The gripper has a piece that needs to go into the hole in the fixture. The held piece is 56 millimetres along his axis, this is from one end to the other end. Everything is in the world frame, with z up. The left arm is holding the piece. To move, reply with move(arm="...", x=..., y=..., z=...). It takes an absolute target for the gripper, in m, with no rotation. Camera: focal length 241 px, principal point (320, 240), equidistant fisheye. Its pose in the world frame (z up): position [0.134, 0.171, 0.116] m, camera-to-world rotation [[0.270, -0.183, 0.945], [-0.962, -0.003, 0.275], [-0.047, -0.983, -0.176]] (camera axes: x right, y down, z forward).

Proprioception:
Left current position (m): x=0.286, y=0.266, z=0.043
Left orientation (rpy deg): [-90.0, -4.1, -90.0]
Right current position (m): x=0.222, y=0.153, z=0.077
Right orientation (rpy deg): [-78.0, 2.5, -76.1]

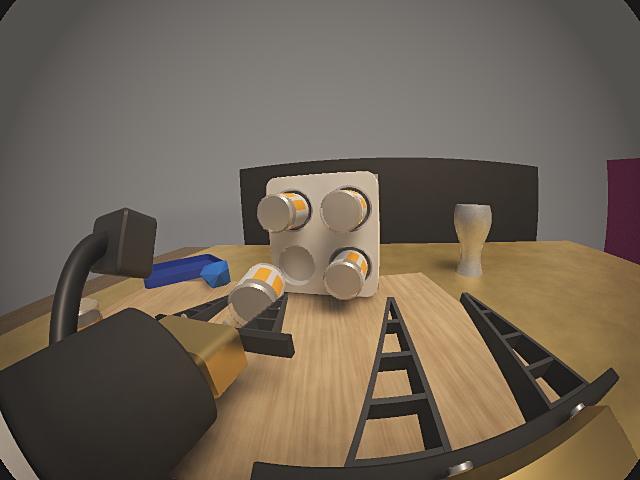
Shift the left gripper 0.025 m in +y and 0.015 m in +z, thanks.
move(arm="left", x=0.286, y=0.291, z=0.058)
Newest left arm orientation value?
[-90.0, -4.1, -90.0]
